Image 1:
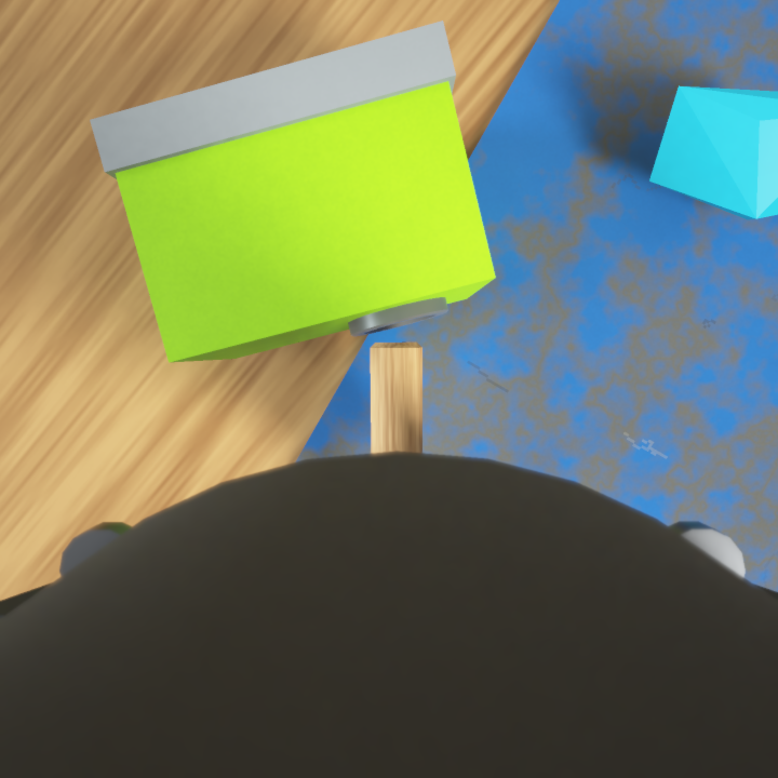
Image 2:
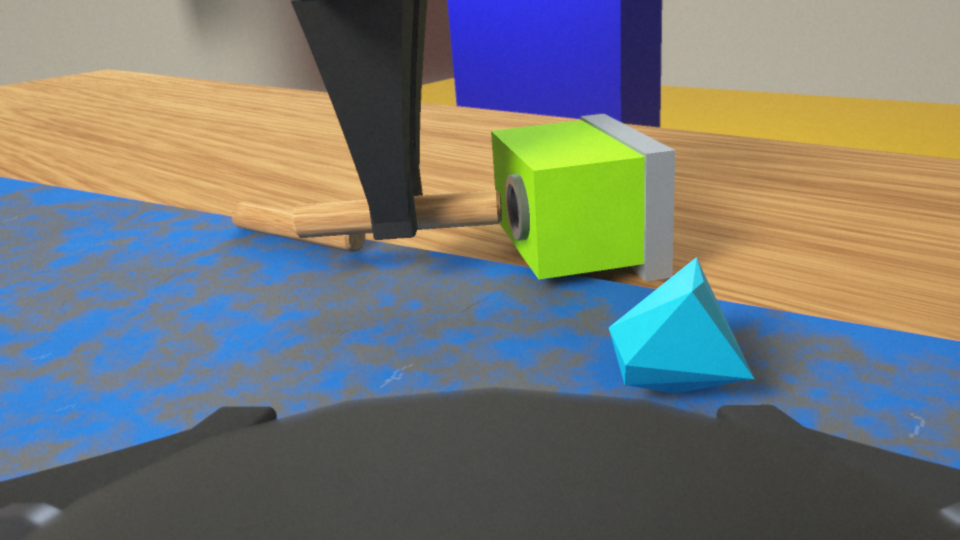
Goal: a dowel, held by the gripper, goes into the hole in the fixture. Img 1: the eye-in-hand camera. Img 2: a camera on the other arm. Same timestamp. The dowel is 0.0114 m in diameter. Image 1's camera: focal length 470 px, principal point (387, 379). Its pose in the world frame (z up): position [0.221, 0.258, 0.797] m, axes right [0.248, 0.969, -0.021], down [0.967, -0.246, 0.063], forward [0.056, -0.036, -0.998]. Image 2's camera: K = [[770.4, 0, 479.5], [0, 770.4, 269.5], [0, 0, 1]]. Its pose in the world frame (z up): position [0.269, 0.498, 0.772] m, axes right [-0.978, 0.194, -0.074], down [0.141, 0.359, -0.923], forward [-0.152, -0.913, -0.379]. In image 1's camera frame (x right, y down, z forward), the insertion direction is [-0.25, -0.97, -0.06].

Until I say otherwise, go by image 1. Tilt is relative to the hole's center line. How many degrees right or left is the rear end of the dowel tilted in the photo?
14° left.

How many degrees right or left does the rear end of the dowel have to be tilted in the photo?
14° right.

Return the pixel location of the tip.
(396, 342)

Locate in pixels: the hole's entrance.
(399, 324)

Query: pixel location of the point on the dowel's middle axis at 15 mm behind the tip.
(396, 410)

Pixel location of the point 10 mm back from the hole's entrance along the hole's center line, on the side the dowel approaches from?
(411, 368)

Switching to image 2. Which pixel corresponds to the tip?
(501, 206)

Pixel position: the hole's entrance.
(512, 208)

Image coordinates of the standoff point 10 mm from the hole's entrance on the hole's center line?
(483, 212)

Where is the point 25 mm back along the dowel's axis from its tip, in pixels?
(426, 212)

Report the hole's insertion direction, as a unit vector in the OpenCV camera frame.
[0.98, -0.14, 0.15]

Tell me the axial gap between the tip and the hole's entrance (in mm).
3.6 mm

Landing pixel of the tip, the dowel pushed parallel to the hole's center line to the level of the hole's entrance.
(511, 205)

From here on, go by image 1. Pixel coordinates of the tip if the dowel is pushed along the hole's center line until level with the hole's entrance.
(392, 326)

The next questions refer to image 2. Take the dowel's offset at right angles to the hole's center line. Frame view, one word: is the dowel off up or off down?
up

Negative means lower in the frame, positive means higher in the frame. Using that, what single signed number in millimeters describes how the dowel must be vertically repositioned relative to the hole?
-0.9 mm
